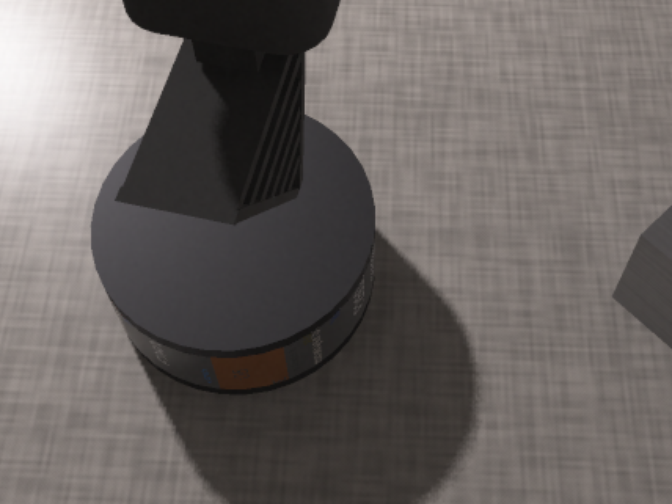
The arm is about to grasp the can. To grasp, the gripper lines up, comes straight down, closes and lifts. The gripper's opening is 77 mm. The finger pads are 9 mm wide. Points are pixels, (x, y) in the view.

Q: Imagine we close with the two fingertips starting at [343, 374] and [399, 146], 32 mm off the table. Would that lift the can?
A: No.
